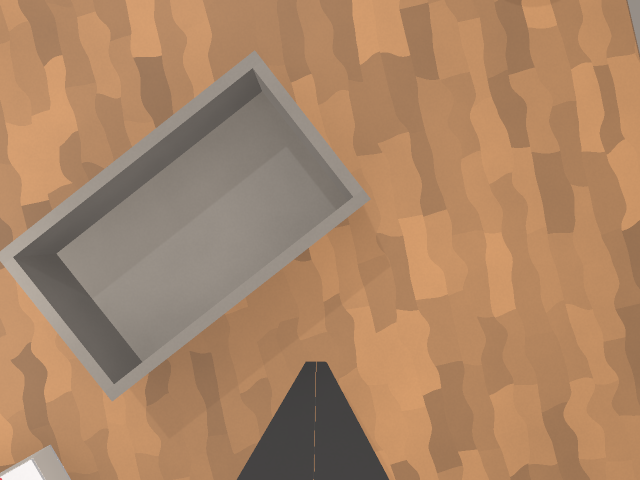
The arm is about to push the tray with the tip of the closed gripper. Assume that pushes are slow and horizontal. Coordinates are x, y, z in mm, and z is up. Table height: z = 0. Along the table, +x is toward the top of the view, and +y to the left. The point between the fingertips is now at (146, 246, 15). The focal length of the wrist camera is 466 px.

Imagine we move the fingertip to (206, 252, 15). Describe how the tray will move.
It slides, and turns counterclockwise by about 20° (seen from above).

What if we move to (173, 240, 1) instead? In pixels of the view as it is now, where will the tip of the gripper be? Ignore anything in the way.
(329, 293)

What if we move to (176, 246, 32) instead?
(315, 299)
